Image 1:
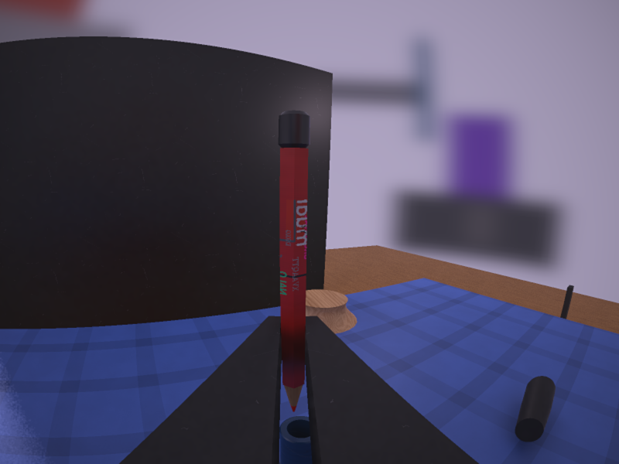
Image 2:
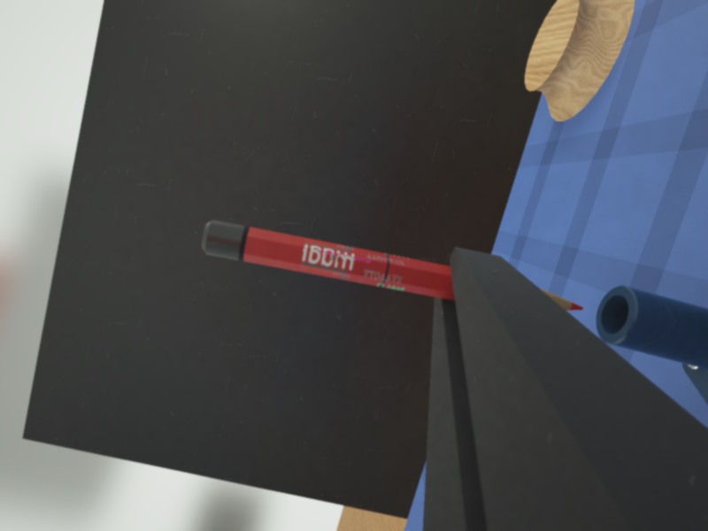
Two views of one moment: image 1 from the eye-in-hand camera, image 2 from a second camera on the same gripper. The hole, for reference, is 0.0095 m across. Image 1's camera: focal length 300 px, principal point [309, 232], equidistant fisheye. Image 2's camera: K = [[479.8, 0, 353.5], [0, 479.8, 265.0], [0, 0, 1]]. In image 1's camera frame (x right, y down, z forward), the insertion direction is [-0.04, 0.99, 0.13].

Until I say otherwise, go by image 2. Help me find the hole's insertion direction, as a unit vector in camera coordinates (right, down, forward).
[0.96, 0.25, 0.10]
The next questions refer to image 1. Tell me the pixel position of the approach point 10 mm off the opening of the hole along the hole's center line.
[301, 407]
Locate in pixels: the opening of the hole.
[300, 428]
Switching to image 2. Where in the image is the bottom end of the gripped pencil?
[582, 308]
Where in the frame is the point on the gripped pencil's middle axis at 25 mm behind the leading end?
[486, 290]
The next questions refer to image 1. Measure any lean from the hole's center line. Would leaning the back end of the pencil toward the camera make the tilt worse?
Yes
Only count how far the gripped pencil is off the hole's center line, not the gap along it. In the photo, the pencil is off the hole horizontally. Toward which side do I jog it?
The right side
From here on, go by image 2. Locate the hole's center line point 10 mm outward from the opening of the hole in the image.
[575, 304]
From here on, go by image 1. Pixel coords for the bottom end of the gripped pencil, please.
[293, 411]
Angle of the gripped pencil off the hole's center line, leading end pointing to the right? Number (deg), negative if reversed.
1
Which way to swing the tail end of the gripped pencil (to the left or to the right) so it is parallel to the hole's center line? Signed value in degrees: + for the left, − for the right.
-1
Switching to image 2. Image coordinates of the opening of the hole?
[614, 314]
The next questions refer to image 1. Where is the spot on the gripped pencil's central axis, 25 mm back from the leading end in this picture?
[293, 352]
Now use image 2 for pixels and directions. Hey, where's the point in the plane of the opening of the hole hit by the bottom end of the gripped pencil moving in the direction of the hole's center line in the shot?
[604, 314]
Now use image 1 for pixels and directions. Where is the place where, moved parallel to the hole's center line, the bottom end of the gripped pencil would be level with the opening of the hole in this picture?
[293, 423]
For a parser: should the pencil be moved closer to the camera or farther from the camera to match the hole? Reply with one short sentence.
It should be moved closer to the camera.
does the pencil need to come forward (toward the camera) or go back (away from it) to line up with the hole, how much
forward, 2.5 mm
